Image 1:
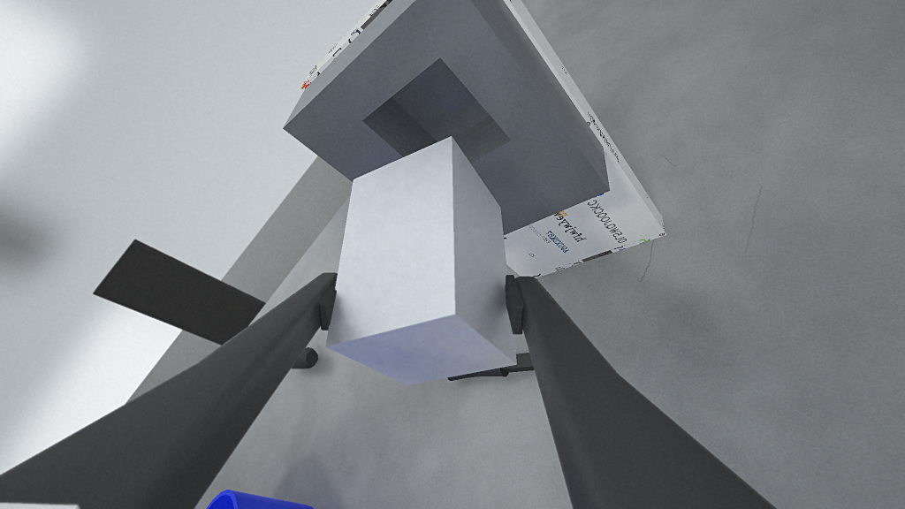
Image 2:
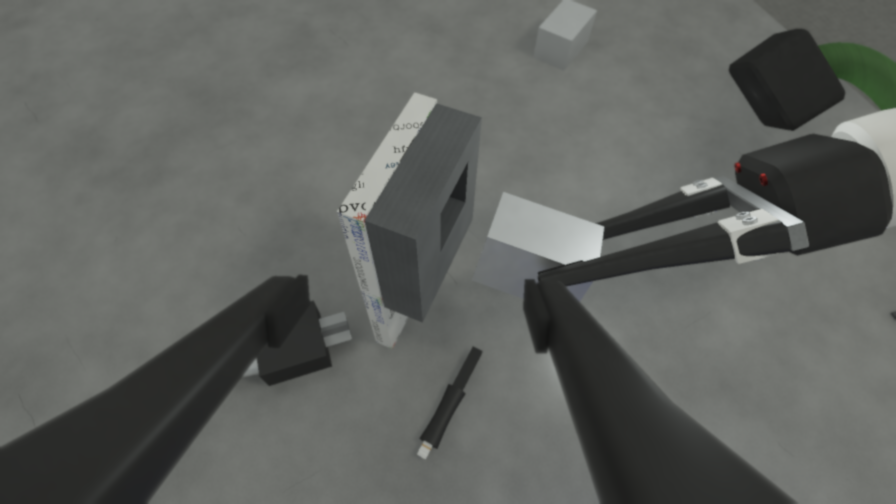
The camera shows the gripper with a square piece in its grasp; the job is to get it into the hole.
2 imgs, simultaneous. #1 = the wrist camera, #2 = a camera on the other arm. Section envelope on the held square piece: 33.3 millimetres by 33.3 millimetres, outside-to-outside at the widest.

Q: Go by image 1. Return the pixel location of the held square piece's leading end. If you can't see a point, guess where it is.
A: (430, 194)
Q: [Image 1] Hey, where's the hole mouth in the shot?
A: (436, 130)
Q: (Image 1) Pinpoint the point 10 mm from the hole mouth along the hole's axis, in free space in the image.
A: (432, 150)
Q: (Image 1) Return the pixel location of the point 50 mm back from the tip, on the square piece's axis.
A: (426, 346)
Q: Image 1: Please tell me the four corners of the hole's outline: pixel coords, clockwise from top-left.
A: (362, 120), (440, 57), (511, 140), (434, 184)
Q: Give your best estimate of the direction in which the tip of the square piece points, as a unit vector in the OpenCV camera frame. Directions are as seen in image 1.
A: [-0.01, -0.83, 0.56]
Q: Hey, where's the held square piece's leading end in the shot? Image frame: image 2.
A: (487, 236)
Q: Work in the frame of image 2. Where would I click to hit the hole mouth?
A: (454, 207)
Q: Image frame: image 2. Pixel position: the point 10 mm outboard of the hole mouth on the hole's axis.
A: (472, 214)
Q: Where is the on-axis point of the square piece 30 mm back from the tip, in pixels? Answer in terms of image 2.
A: (544, 256)
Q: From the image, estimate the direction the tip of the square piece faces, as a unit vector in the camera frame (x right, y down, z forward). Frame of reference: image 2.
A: [-0.94, -0.34, 0.06]
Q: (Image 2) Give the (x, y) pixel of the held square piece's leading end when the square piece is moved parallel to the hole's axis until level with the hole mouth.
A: (449, 222)
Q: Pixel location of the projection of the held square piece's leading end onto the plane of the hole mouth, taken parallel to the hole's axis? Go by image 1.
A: (438, 151)
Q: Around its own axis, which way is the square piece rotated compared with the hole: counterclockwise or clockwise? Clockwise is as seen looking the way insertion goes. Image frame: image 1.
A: clockwise
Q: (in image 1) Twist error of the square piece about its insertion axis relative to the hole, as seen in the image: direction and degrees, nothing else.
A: clockwise 13°
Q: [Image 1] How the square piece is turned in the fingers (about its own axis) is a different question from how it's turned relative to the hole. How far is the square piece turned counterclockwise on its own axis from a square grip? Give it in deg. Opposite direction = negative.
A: +28
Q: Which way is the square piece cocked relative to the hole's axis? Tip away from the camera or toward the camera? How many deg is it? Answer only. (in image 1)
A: toward, 1°
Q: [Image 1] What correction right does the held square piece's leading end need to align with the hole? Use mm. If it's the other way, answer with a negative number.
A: -2.2
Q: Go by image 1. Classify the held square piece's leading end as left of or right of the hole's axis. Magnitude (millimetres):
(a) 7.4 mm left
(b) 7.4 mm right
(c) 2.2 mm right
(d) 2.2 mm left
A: c
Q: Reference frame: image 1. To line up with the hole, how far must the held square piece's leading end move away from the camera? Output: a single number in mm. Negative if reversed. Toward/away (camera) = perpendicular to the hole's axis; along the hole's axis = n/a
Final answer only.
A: -8.2
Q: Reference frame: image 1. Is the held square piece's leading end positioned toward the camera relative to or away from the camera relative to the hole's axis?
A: away
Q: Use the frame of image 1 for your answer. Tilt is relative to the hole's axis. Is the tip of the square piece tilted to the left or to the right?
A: The tip is tilted to the left.
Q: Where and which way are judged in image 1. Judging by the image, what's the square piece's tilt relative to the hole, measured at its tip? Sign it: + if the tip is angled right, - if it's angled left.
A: -8°
